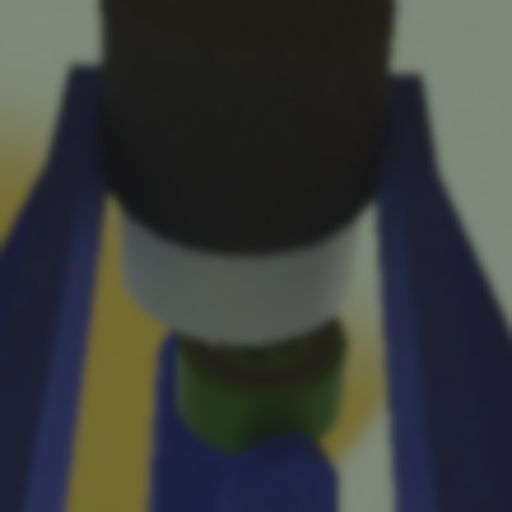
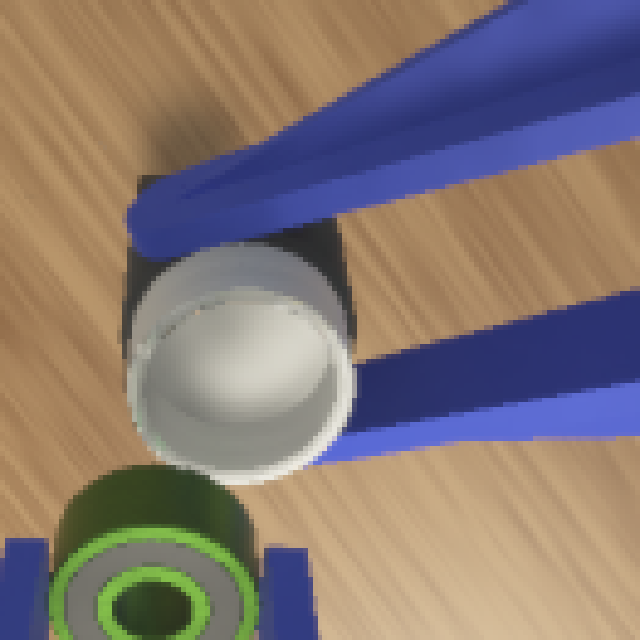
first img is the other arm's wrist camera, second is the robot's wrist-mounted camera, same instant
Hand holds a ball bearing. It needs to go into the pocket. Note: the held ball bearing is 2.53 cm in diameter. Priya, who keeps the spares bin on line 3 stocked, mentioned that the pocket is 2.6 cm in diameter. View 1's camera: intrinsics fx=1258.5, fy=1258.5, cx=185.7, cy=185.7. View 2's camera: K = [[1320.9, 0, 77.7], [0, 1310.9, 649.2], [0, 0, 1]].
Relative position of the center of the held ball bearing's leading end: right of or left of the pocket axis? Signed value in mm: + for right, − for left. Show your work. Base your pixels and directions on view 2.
Leading end at (155, 547), pocket at (239, 393)
Gap along the axis ≈ 23.2 mm
Pushed straight in, it lands at (159, 444)
Its miss has a component of 80.0 px left
Scale that way ≈ 7.4 px/mm
Offset = 80.0 / 7.4 = 10.8 mm
Answer: -10.8
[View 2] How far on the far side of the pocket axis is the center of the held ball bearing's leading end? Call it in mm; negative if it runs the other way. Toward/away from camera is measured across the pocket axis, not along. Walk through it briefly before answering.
View 2: leading end at (155, 547), pocket at (239, 393)
View 1: leading end at (262, 337), pocket at (238, 267)
Let g be the gap along the axis, d the offset away from view 2's camera, and s the offset to the right in view 2
s ≈ -10.8 mm
In view 2 it looks 18.4 mm out along the axis: 0.52 g + 0.85 d + 0.05 s = 18.4
In view 1 it looks 10.2 mm out along the axis: 0.78 g - 0.21 d + 0.59 s = 10.2
Solving: g = 23.4 mm, d = 8.0 mm
Answer: +8.0
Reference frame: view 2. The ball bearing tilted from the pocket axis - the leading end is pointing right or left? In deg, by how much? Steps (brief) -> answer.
Leading end at (155, 547)
10 mm back along its center line: (153, 598)
If it were straight, that would be at (153, 598)
The difference has a component of 0.0 px right
At about 8.37 px/mm, that's 0.0 / 8.37 = 0.0 mm
Its back end leans asin(0.0 / 10) = 0° that way
Answer: 0°
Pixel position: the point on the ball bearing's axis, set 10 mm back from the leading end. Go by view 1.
(259, 387)
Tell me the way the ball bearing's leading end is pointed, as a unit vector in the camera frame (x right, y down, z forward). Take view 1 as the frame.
[0.00, -0.82, -0.57]
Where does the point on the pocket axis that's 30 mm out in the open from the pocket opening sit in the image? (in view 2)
(245, 529)
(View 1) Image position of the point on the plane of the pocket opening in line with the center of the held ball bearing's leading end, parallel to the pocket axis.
(268, 210)
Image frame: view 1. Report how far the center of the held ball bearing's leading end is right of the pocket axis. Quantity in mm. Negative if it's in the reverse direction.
+3.7
